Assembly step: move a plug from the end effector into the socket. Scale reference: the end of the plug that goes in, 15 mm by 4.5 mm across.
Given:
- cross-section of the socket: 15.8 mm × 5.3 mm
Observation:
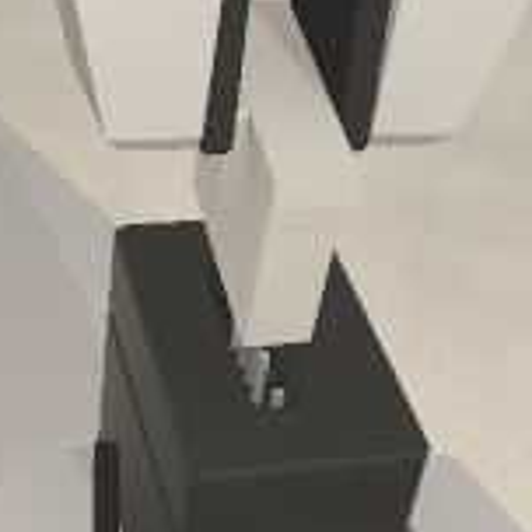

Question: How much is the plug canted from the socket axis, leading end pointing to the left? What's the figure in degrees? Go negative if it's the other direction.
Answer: 2
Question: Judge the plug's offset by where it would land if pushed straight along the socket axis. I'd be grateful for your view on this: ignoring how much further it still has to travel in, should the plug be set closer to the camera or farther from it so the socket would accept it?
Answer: farther
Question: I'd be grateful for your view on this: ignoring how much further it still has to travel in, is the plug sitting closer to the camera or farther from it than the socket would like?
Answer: closer
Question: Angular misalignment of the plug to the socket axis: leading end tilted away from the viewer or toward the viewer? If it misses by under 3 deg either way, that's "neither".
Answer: Away
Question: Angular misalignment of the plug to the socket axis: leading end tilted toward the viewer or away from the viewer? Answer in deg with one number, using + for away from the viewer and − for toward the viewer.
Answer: 9
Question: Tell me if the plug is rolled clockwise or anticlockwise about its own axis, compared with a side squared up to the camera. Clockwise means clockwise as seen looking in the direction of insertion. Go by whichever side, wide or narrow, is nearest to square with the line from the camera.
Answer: Anticlockwise
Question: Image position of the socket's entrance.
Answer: (262, 328)
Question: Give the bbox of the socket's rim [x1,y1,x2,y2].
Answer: [200, 258, 331, 408]
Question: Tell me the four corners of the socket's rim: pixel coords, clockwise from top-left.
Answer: (200, 262), (268, 258), (331, 401), (255, 408)
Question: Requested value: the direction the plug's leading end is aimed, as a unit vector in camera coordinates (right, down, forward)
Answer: [-0.13, 0.63, 0.76]
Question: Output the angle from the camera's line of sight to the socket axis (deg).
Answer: 51 deg
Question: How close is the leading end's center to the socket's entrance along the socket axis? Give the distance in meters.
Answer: 0.0083 m
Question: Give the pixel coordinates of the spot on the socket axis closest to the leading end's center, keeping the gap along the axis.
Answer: (278, 233)
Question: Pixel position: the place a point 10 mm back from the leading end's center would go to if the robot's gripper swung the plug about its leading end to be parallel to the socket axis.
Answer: (268, 130)
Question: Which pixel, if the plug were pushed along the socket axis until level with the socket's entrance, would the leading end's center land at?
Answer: (234, 355)
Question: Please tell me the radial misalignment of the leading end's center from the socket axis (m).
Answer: 0.0037 m
